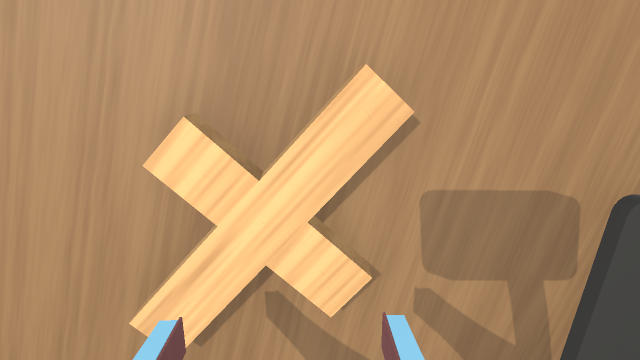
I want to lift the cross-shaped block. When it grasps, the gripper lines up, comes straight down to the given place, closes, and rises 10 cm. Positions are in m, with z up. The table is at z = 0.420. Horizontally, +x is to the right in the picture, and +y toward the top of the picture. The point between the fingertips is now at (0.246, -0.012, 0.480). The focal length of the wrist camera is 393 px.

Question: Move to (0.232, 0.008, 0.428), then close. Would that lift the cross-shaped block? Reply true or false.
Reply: true

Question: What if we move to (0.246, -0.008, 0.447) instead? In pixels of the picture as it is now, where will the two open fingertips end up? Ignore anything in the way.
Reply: (209, 273) and (367, 270)

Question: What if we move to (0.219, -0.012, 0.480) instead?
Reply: (100, 335) and (300, 330)

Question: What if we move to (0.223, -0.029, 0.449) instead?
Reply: (156, 322) and (312, 319)

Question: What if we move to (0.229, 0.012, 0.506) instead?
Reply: (74, 315) and (336, 309)

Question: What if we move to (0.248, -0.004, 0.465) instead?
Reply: (201, 288) and (380, 285)

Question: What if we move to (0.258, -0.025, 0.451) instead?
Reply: (240, 316) and (398, 313)
